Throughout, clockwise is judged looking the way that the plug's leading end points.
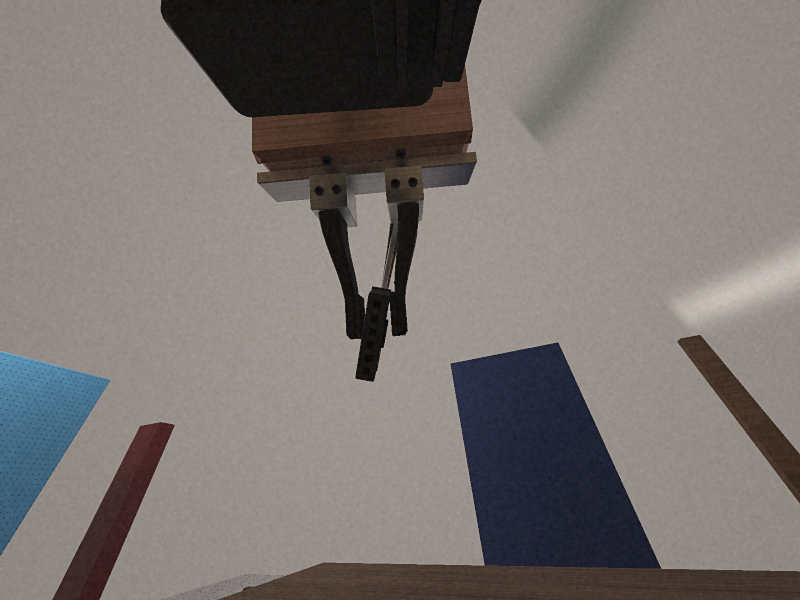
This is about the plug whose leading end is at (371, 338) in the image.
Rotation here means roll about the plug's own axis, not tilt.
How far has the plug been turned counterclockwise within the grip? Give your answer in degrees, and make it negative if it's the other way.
+14.9
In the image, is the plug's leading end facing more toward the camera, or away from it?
Toward
